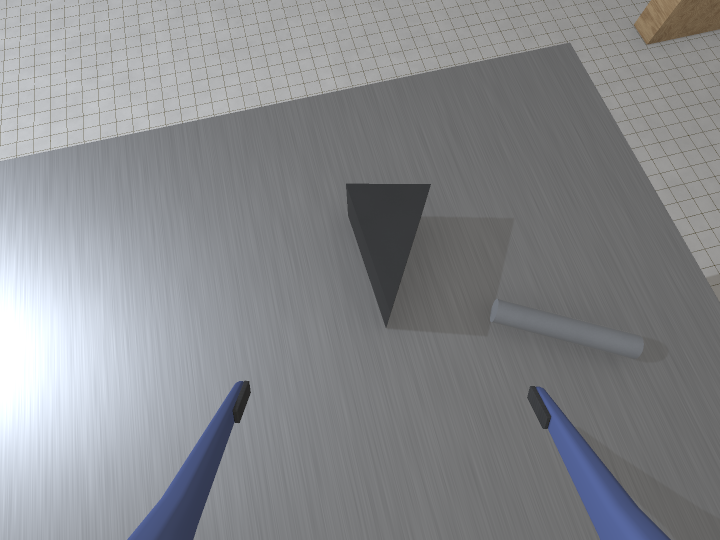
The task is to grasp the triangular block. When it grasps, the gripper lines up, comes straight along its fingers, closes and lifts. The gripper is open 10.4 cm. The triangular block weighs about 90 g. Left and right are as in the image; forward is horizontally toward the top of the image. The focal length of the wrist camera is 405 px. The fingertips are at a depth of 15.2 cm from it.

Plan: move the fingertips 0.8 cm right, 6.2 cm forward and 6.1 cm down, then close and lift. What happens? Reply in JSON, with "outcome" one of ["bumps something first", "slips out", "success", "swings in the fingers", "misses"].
{"outcome": "misses"}

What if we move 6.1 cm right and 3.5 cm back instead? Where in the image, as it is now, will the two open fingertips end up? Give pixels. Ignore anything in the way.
(416, 492) and (719, 498)

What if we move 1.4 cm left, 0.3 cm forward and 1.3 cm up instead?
(199, 374) and (500, 379)
